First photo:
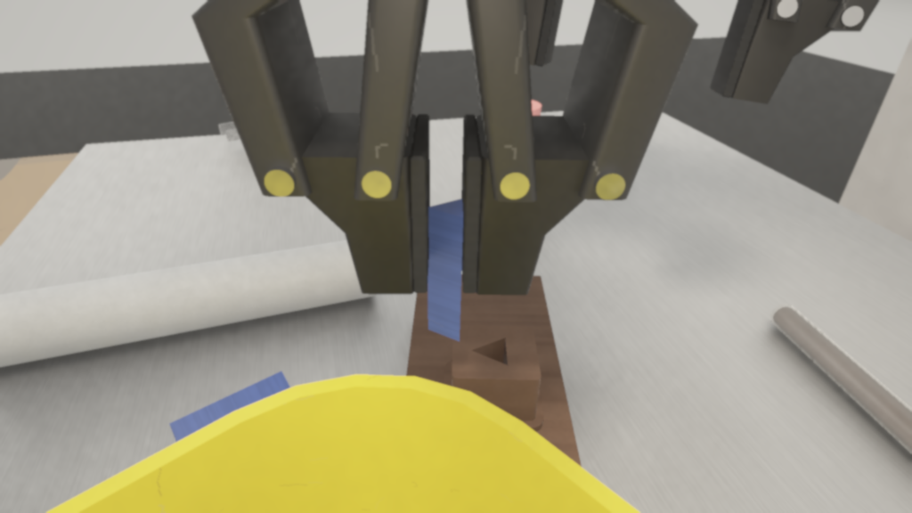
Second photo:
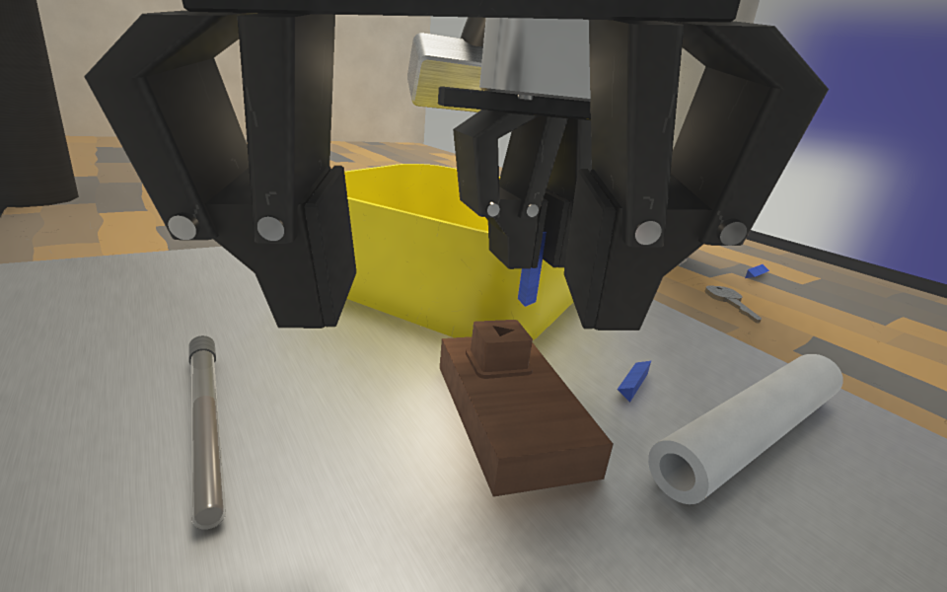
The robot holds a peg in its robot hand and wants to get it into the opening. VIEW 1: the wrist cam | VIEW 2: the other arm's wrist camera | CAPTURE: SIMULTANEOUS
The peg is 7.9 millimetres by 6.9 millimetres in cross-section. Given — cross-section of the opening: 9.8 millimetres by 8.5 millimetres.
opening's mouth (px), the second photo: x=502, y=330
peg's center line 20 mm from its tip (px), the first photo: x=450, y=253
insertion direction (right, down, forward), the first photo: [-0.02, 0.85, 0.53]
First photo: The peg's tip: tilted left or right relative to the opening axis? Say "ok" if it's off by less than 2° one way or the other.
ok
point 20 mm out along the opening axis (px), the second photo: x=508, y=286
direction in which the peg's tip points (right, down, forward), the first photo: [-0.02, 0.84, 0.54]
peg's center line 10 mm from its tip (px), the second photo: x=529, y=280
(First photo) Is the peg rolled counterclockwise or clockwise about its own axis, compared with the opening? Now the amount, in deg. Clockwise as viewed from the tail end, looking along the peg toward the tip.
1° counterclockwise
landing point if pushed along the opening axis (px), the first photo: x=448, y=363
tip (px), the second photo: x=526, y=302
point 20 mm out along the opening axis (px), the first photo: x=499, y=282
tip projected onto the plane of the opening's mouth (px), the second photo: x=522, y=324
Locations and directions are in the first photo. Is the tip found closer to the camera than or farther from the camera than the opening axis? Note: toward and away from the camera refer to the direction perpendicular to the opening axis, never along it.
closer
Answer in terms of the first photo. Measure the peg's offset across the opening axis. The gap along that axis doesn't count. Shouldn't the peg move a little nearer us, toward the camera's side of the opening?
No
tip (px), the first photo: x=448, y=329
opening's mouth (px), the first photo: x=494, y=350
